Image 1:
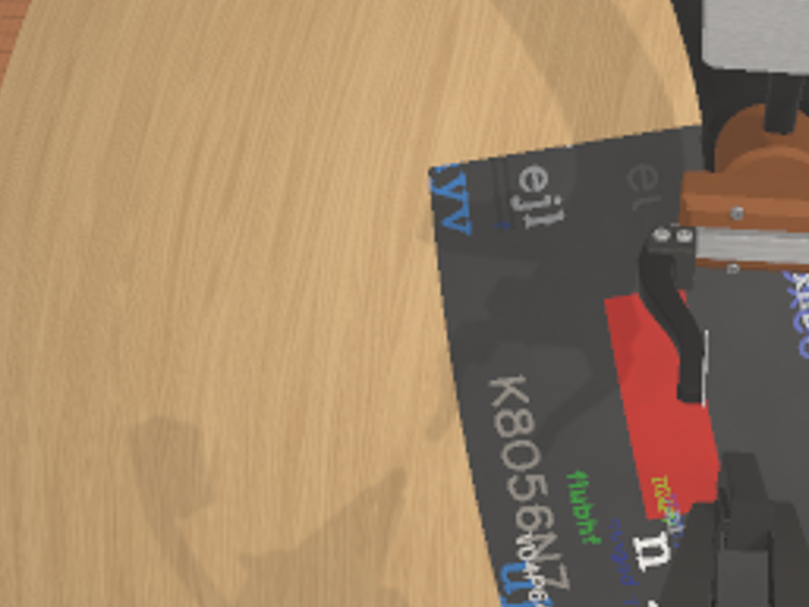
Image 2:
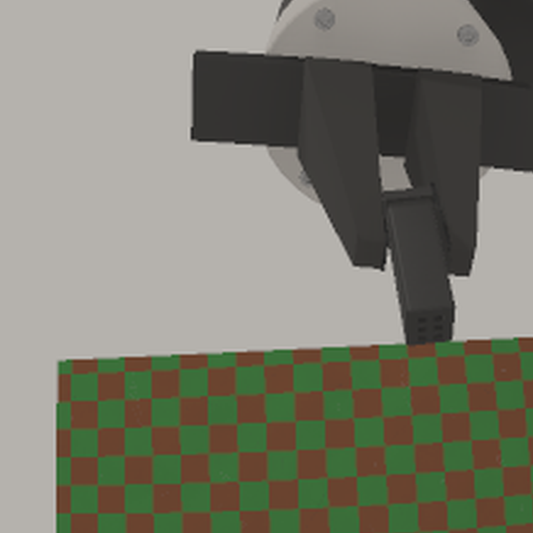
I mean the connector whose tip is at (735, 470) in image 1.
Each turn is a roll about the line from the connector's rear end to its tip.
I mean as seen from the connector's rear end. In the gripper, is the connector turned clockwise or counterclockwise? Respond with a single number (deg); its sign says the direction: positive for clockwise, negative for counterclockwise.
+10
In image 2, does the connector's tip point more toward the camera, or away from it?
Toward
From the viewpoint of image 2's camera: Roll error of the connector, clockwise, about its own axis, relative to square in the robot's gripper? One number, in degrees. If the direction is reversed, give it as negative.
-10
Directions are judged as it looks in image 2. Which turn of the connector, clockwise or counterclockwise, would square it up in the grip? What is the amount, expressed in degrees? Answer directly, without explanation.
10° clockwise
